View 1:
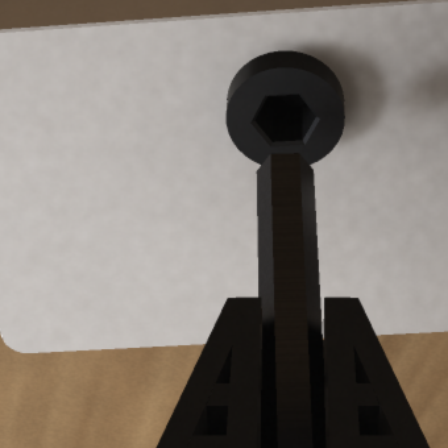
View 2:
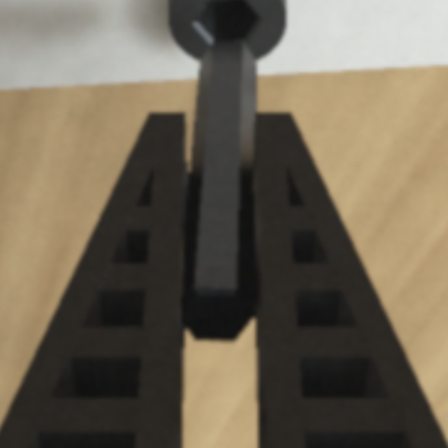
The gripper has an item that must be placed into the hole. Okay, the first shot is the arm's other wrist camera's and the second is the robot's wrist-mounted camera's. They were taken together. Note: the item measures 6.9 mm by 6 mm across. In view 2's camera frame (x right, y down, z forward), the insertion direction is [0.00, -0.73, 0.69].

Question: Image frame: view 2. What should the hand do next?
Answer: Swing the item's rear end 12.8° away from the camera, pivoting on its tip. Twist it 4.3° counterclockwise, as seen from its rear end. Shift the item 0.9 mm away from the camera. Then push it straight in.
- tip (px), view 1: [285, 167]
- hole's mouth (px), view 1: [285, 120]
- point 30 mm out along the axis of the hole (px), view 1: [283, 282]
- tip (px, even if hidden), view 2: [228, 61]
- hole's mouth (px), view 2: [227, 22]
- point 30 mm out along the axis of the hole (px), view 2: [229, 201]
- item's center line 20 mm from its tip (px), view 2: [223, 153]
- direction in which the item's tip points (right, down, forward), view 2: [0.03, -0.56, 0.83]
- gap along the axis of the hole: 8.6 mm
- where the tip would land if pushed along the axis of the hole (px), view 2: [227, 16]
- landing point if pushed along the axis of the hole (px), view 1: [285, 127]
